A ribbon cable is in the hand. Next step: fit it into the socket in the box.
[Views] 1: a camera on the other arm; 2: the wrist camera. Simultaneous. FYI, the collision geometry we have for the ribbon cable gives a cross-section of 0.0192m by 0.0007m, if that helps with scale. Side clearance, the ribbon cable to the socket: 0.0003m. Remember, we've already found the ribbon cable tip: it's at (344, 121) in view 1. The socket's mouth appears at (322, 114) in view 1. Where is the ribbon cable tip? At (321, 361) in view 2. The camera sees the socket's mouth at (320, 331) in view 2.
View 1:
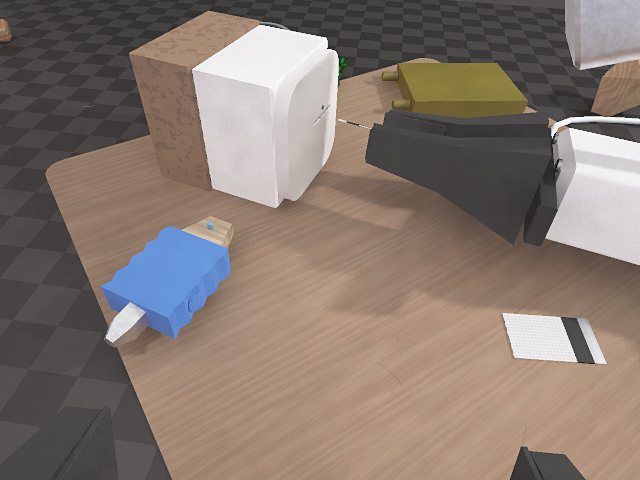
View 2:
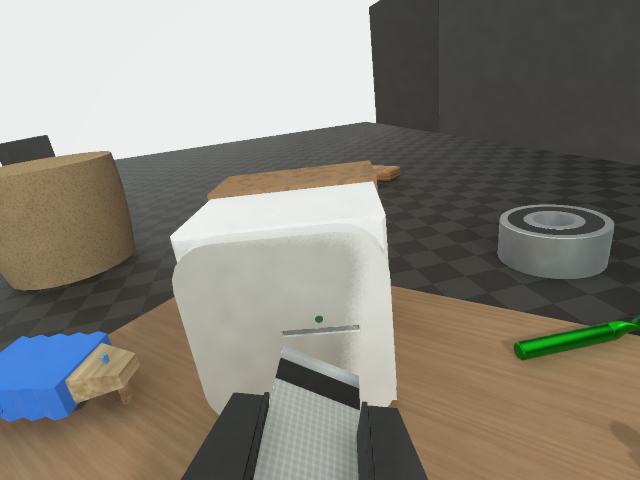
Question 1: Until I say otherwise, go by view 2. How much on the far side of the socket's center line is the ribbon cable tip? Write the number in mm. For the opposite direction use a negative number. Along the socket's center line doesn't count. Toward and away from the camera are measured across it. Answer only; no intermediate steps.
0.6
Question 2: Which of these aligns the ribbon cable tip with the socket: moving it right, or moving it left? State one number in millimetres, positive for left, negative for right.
0.5
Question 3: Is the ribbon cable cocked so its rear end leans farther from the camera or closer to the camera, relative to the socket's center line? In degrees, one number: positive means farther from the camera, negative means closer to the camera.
1
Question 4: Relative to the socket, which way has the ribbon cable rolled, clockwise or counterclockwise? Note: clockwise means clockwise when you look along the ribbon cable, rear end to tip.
clockwise
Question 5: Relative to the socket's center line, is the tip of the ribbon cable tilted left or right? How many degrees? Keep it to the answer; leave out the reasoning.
right, 1°
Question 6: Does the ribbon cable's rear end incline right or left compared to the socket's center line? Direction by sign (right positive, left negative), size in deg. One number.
-1
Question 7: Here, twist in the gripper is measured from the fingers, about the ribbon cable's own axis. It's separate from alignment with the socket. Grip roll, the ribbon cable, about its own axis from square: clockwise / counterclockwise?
clockwise
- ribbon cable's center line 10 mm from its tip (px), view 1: (364, 126)
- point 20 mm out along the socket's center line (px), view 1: (362, 124)
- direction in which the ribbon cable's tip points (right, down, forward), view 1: [-0.90, -0.33, 0.27]
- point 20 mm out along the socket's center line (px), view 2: (317, 388)
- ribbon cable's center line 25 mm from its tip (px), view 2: (311, 462)
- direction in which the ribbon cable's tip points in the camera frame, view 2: [0.07, -0.40, 0.91]
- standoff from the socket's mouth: 11.0 mm
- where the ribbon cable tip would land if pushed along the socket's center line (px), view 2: (322, 333)
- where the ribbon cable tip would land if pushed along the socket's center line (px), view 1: (322, 115)
